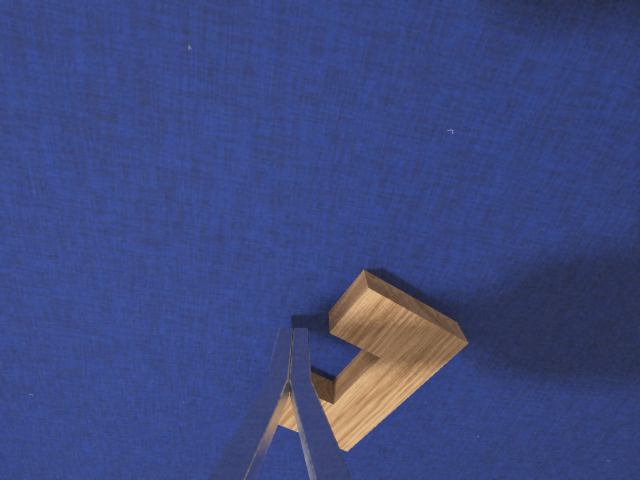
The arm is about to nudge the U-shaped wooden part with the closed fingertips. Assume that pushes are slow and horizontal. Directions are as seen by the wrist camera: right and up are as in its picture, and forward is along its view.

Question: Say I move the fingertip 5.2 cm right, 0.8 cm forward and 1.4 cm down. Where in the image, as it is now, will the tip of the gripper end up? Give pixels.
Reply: (399, 360)

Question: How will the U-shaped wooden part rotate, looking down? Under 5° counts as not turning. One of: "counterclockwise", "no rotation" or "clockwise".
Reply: clockwise

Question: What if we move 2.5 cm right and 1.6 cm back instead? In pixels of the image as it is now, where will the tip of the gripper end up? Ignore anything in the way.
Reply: (349, 347)

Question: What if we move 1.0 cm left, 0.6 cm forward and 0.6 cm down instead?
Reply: (274, 346)

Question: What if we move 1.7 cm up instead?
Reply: (293, 300)

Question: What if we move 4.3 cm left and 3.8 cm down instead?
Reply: (203, 416)
